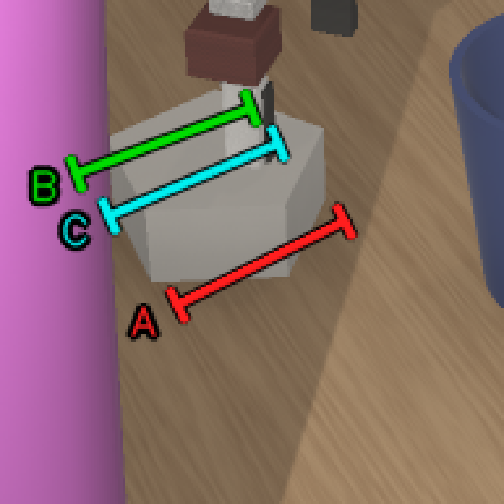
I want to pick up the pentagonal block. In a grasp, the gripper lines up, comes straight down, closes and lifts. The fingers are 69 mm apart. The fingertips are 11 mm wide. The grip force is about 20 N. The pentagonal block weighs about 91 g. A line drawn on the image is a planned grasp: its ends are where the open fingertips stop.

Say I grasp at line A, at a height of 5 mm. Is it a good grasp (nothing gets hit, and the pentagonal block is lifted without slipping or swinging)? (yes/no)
no
